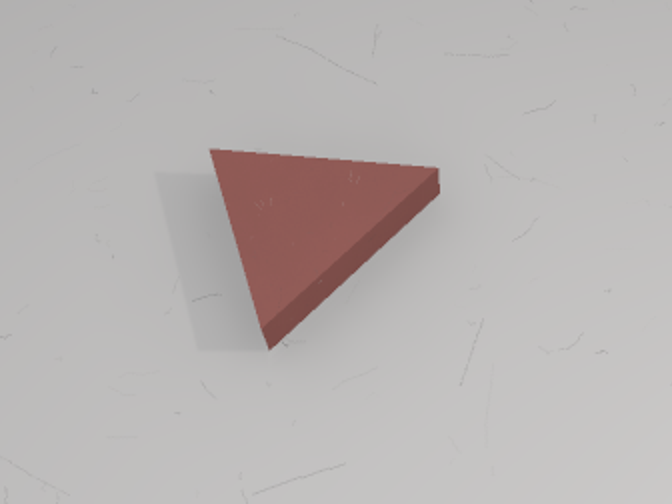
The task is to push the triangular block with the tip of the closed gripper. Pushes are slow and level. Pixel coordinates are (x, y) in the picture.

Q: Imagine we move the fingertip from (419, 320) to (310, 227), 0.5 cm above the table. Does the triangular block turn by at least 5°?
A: No
